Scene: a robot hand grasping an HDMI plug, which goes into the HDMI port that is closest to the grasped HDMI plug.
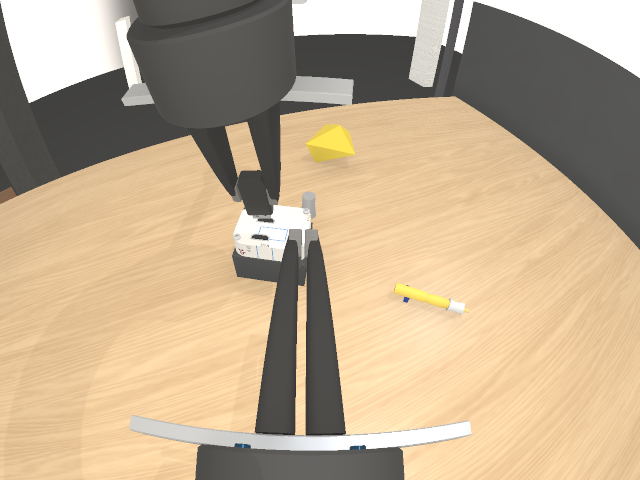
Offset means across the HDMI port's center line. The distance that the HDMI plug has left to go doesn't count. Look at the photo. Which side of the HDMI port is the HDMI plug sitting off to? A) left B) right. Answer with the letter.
B
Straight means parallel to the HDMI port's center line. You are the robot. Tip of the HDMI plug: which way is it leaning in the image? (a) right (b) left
a
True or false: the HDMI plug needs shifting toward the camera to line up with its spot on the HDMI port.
False
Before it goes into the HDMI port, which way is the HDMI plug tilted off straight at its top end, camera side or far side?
Camera side
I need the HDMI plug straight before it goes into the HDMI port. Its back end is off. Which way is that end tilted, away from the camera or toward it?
Toward the camera.
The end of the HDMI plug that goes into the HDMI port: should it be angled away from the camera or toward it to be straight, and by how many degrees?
Toward the camera, 14°
